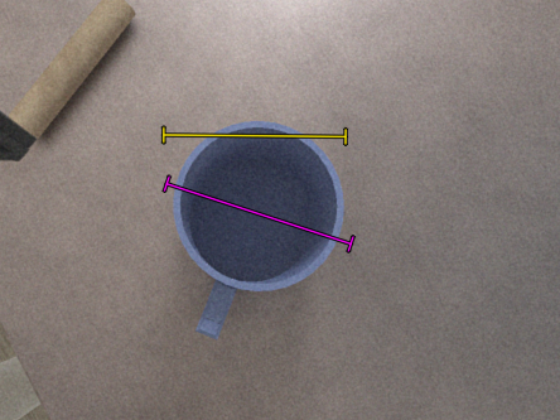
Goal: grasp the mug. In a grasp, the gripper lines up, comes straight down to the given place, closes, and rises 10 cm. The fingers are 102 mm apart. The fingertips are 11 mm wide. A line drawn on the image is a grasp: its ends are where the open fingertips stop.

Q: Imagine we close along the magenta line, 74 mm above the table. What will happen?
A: It's held firmly, and lifts cleanly.
